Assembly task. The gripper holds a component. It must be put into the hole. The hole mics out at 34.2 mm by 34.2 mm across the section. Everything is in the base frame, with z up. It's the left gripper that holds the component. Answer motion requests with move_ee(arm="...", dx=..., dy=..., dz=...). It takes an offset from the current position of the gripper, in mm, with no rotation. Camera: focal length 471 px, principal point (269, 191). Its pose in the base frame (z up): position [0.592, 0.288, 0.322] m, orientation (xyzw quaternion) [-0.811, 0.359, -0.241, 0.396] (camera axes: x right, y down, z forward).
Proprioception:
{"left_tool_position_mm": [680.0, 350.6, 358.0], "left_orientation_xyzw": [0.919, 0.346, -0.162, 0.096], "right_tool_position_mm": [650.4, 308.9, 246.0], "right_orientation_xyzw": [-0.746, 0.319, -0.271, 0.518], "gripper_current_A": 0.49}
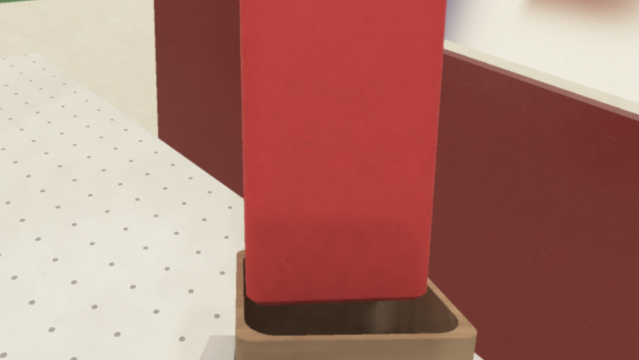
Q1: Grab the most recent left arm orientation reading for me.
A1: [0.919, 0.346, -0.162, 0.096]
